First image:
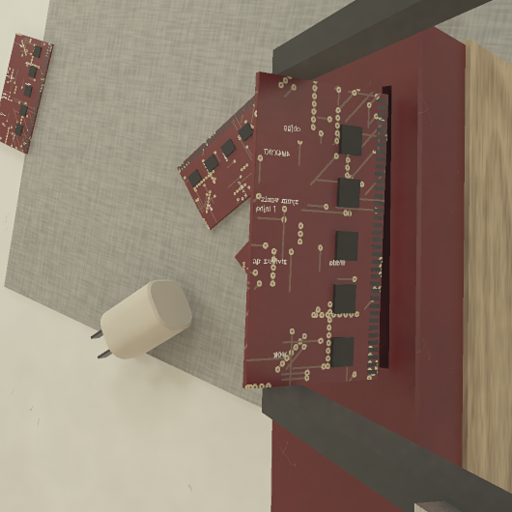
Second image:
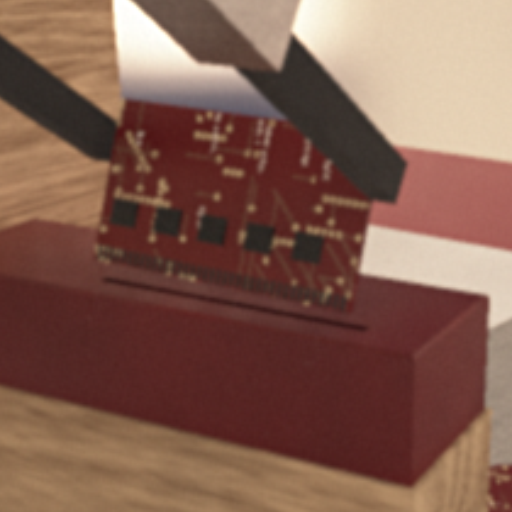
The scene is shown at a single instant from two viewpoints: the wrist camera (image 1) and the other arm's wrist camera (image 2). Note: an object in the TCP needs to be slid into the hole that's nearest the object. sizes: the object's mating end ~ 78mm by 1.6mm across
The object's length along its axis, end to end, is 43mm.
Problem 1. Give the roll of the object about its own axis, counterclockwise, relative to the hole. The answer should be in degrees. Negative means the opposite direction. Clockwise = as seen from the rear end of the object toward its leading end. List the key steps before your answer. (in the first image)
Across its leading end, its midline runs from [375, 372] to [386, 101]
Matched to the hole, that would run from [377, 372] to [384, 101]
So it's rolled about 1° clockwise
=> -1

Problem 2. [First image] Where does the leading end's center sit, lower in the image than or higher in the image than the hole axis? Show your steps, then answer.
Leading end at [381, 236], hole at [385, 226]
Gap along the axis ≈ 4.7 mm
Pushed straight in, it lands at [388, 236]
Its miss has a component of 9.8 px down in the image
Scale that way ≈ 3.56 px/mm
Offset = 9.8 / 3.56 = 2.8 mm
=> Lower

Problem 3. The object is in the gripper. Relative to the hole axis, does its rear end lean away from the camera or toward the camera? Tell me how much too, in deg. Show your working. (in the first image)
If it were straight, the object would be seen about 25° from end-on
It's seen about 46° from end-on
Its rear end leans 46 - 25 = 21° away from the camera, so its leading end points toward the camera
=> 21° away

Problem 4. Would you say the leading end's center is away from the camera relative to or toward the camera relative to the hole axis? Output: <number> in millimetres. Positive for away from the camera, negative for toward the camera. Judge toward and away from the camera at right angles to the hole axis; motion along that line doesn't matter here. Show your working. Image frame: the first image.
The first image: leading end at [381, 236], hole at [385, 226]
The second image: leading end at [215, 284], hole at [227, 302]
Let g be the gap along the axis, d the offset away from the first image's camera, and s the offset downward in the first image
s ≈ 2.8 mm
In the first image it looks 1.0 mm out along the axis: 0.42 g + 0.91 d - 0.01 s = 1.0
In the second image it looks 4.6 mm out along the axis: 0.94 g + 0.28 d + 0.2 s = 4.6
Solving: g = 4.6 mm, d = -1.0 mm
=> -1.0
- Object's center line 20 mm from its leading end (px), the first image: [324, 233]
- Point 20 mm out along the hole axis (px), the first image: [351, 224]
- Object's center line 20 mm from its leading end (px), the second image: [229, 206]
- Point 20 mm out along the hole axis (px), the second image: [224, 226]
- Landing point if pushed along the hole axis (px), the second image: [216, 302]
